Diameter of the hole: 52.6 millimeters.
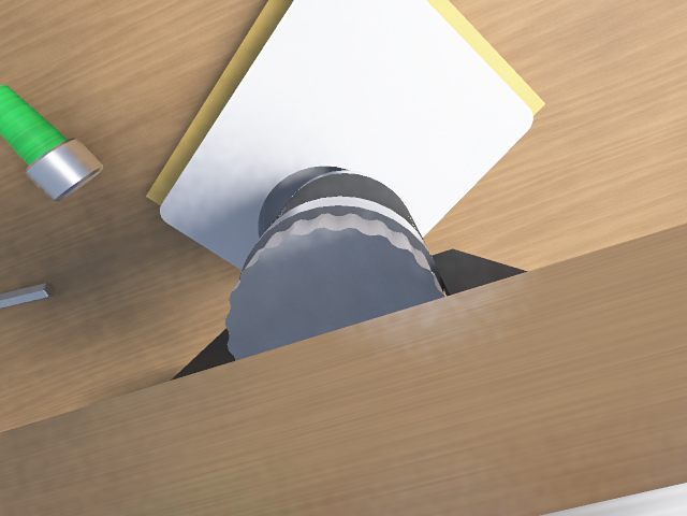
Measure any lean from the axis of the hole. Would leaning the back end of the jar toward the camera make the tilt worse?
Yes
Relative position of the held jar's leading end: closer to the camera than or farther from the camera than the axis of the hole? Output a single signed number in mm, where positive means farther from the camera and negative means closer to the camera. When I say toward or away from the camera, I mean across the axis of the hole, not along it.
0.4
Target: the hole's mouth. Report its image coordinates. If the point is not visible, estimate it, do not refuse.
(325, 232)
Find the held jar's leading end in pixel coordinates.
(346, 236)
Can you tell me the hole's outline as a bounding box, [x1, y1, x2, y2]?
[258, 166, 392, 289]
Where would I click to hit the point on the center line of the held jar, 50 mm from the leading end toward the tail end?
(341, 289)
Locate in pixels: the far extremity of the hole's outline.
(327, 289)
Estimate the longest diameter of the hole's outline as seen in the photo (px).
134 px
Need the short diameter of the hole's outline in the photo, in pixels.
122 px
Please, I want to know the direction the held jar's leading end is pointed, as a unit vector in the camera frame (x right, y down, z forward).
[0.03, -0.33, 0.94]
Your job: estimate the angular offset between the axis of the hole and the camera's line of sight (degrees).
25 degrees
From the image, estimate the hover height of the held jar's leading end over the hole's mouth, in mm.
3.9 mm
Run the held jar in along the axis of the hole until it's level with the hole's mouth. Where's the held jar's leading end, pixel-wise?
(345, 232)
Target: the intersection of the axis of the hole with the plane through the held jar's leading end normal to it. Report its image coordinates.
(325, 236)
